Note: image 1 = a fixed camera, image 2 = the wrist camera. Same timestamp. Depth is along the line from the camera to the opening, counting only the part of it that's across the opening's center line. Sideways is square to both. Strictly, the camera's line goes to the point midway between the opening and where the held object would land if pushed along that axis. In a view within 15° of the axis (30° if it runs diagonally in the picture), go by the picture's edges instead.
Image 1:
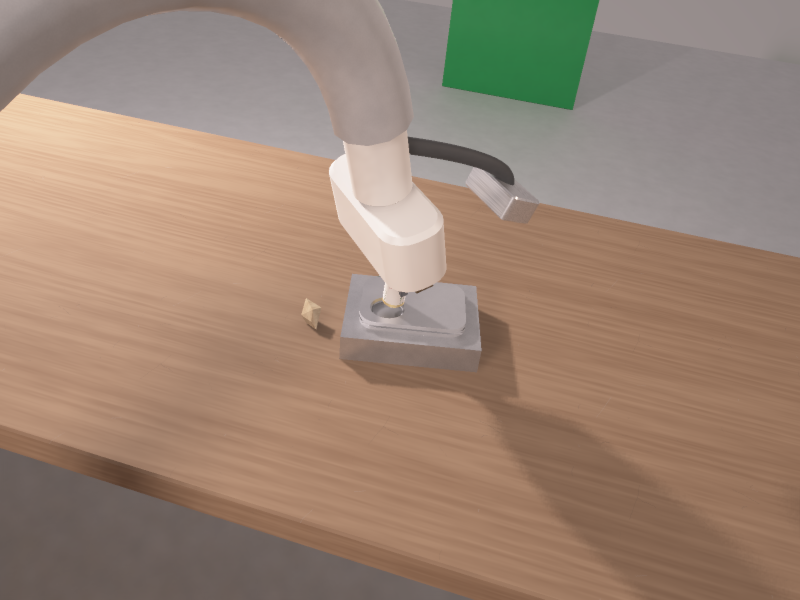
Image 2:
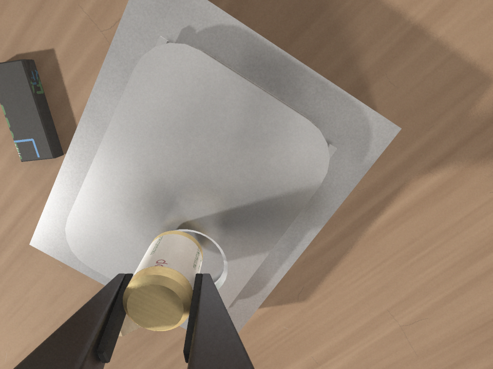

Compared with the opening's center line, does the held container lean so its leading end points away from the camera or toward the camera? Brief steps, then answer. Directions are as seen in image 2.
If it were straight, the held container would be seen about 36° from end-on
It's seen about 33° from end-on
Its back end leans 36 - 33 = 3° toward the camera, so its leading end points away from the camera
=> Away
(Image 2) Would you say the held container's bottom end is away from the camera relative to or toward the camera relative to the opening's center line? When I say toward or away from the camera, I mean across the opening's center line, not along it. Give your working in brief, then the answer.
Image 2: leading end at [177, 252], opening at [187, 265]
Image 1: leading end at [393, 301], opening at [387, 307]
Let g be the gap along the axis, d the offset away from image 2's camera, and s the offset to the right in image 2
s ≈ -6.5 mm
In image 2 it looks -3.0 mm out along the axis: 0.6 g + 0.8 d + 0.03 s = -3.0
In image 1 it looks 6.1 mm out along the axis: 0.81 g - 0.05 d - 0.59 s = 6.1
Solving: g = 2.5 mm, d = -5.4 mm
=> Toward
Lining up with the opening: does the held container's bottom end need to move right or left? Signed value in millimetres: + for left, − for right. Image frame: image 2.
-6.5
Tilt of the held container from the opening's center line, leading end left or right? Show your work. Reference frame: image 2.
Leading end at [177, 252]
30 mm back along its center line: [158, 300]
If it were straight, that would be at [149, 301]
The difference has a component of 7.3 px right
At about 3.12 px/mm, that's 7.3 / 3.12 = 2.3 mm
Its back end leans asin(2.3 / 30) = 4° that way, so its leading end points left
=> Left
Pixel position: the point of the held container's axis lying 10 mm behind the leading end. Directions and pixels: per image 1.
[394, 294]
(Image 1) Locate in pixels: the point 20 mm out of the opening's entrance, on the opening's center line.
[389, 290]
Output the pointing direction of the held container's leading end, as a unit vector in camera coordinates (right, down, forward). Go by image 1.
[-0.14, 0.76, 0.64]
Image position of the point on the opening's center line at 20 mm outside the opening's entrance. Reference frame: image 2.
[173, 296]
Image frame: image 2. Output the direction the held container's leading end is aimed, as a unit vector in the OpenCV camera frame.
[0.00, -0.32, 0.95]
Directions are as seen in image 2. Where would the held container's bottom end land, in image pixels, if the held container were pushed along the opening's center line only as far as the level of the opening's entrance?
[178, 248]
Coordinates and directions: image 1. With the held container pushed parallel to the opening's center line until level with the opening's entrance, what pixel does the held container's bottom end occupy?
[392, 303]
